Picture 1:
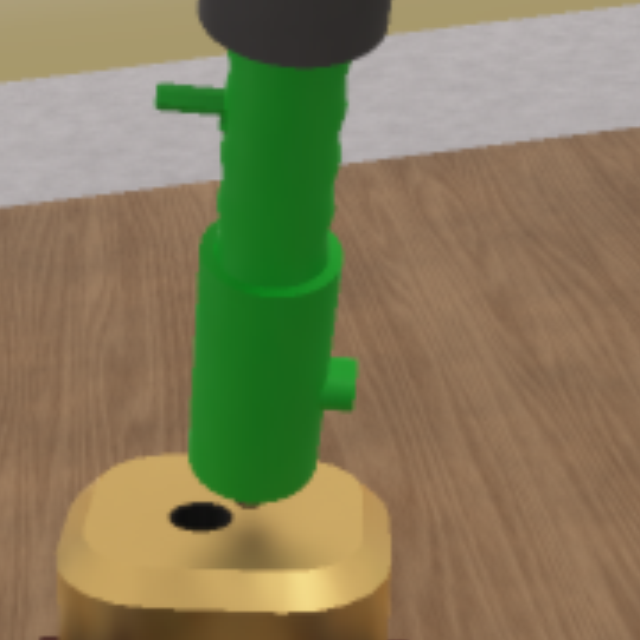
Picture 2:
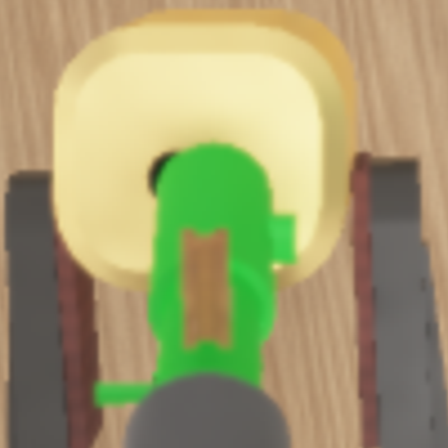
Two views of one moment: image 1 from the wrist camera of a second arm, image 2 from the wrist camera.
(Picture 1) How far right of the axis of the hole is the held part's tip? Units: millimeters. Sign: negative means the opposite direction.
4

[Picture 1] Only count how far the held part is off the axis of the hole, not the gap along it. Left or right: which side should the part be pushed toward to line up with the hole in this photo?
left

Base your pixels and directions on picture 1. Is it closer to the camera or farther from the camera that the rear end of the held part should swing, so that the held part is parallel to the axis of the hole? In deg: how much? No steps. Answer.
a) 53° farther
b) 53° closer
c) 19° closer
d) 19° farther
d

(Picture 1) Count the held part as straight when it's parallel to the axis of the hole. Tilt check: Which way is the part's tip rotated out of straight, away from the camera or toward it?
The tip is rotated 19° away from the camera.

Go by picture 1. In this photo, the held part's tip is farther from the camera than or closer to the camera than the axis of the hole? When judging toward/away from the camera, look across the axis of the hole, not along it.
farther
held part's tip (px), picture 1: [248, 498]
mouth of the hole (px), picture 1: [201, 516]
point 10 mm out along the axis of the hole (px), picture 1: [200, 398]
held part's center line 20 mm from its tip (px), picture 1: [266, 301]
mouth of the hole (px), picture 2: [175, 178]
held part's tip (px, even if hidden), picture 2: [215, 169]
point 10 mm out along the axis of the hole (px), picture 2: [161, 194]
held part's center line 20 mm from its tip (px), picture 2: [212, 283]
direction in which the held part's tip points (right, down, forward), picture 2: [0.01, -0.48, 0.88]
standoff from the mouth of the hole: 1 mm
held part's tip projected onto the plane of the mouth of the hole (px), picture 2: [216, 168]
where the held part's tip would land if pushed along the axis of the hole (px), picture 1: [248, 512]

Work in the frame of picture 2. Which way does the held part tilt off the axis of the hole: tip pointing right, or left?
left

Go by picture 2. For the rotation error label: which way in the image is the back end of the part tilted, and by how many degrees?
Right, 4°

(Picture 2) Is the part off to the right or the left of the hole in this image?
The right

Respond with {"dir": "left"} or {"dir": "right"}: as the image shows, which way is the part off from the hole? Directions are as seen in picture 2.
{"dir": "right"}
